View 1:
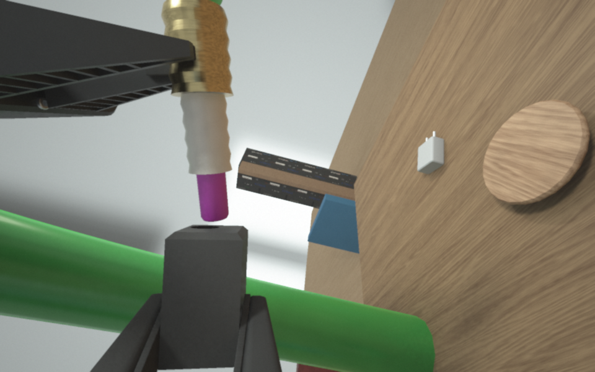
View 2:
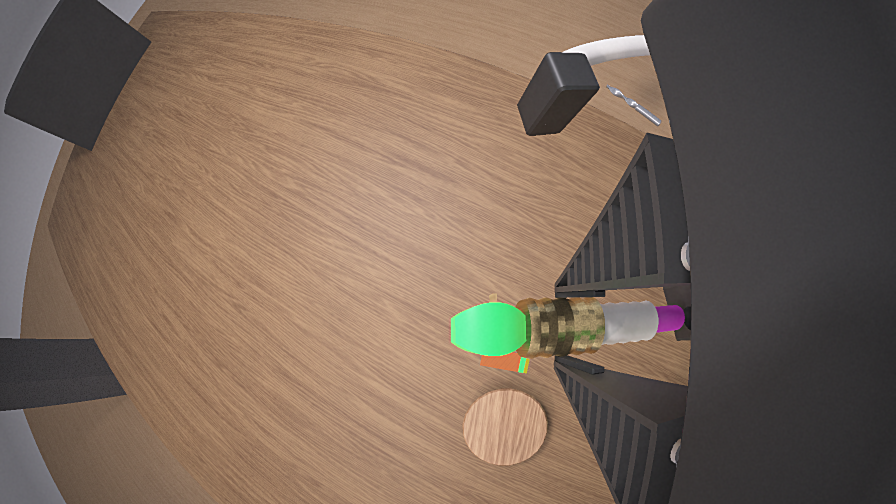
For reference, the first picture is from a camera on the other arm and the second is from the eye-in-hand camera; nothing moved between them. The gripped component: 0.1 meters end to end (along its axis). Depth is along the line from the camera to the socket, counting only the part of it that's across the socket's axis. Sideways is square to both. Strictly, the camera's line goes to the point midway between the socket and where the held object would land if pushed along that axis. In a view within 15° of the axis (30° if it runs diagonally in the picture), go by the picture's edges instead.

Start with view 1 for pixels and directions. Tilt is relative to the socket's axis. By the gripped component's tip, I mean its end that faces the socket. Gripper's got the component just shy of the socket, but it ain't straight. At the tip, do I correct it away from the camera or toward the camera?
Toward

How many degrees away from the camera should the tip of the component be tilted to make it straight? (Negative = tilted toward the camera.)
-13°

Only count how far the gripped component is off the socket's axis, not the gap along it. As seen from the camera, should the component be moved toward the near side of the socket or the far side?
far

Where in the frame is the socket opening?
[205, 227]

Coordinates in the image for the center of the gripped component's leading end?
[215, 217]

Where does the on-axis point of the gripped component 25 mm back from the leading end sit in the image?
[209, 156]

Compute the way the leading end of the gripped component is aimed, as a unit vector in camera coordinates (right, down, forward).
[0.03, 0.98, 0.22]

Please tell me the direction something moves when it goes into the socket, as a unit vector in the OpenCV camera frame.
[-0.03, 1.00, -0.04]

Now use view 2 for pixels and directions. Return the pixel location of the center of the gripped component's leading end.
[677, 317]

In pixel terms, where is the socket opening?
[691, 318]

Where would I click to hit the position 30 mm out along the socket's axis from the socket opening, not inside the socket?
[640, 343]

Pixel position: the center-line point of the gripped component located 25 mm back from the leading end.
[635, 321]

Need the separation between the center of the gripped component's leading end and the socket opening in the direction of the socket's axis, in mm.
4

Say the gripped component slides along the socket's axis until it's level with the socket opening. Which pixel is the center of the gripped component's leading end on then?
[683, 314]

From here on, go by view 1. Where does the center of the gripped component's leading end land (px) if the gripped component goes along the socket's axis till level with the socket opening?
[215, 228]
